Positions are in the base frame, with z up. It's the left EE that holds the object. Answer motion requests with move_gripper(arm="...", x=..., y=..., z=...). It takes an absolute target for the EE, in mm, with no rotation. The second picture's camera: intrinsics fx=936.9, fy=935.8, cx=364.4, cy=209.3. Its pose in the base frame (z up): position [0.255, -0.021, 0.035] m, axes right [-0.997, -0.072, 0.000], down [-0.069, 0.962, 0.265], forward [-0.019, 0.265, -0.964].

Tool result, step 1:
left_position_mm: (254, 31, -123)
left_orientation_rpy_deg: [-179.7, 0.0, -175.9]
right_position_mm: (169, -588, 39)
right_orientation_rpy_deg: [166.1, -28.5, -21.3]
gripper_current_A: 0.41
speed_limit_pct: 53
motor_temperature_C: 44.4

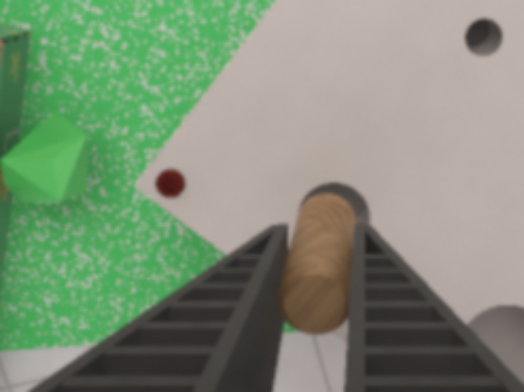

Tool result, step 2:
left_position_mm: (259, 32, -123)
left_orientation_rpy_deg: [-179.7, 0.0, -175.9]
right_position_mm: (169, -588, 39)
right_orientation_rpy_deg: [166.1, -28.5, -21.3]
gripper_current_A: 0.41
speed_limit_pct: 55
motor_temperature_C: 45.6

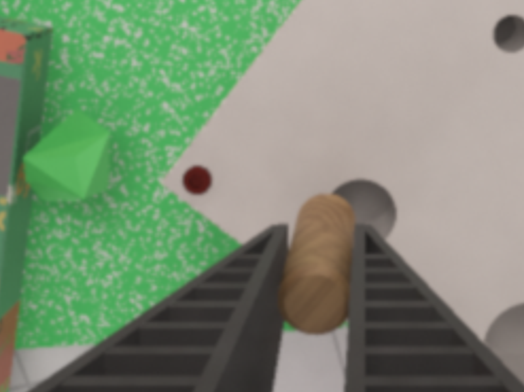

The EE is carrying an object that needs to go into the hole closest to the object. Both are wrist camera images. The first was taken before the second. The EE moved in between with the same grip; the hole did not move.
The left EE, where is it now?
(259, 32, -123)
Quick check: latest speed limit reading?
55%
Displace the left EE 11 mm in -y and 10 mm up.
move_gripper(arm="left", x=259, y=21, z=-113)
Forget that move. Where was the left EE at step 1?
(254, 31, -123)
